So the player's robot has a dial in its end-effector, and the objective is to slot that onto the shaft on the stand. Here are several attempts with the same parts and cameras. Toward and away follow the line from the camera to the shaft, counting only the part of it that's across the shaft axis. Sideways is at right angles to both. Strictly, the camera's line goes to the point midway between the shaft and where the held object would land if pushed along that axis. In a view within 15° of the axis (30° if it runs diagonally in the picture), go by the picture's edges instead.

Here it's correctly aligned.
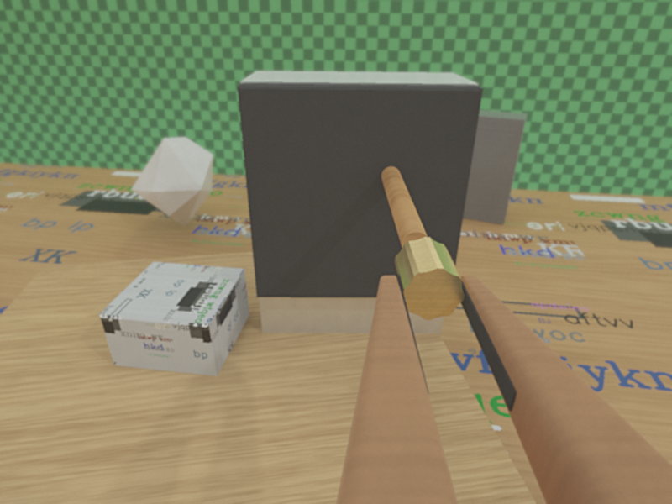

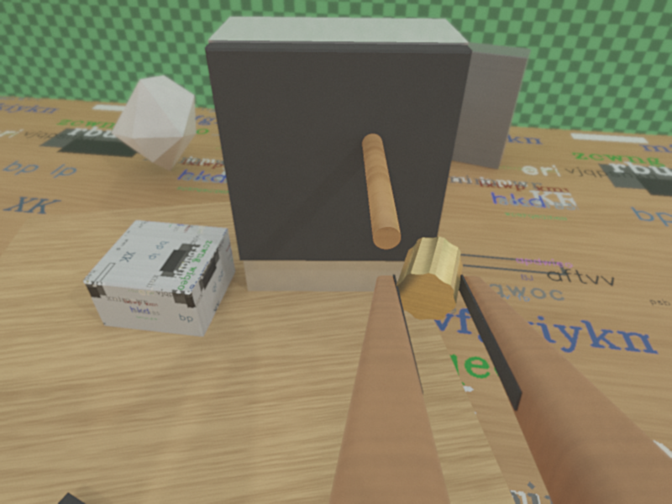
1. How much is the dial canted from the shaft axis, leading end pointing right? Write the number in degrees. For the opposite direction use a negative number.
+17.0
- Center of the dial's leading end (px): (434, 259)
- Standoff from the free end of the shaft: 1.03 cm

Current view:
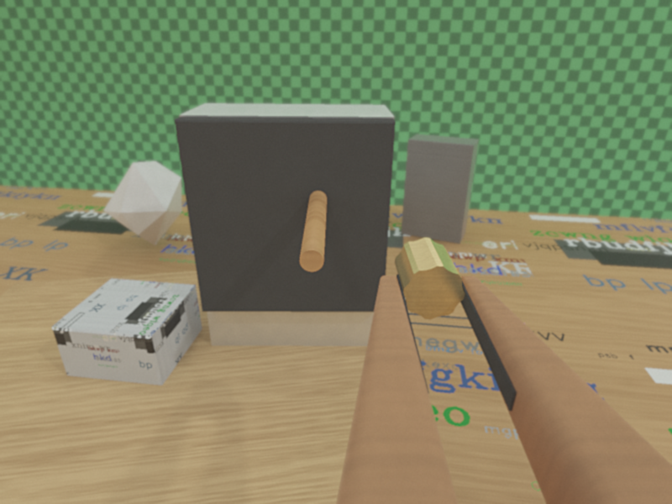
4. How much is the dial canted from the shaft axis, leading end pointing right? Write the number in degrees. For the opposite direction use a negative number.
0.0
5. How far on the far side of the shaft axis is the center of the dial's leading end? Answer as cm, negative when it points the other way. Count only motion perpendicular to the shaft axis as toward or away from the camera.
-0.70
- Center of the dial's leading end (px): (421, 262)
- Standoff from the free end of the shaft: 2.40 cm
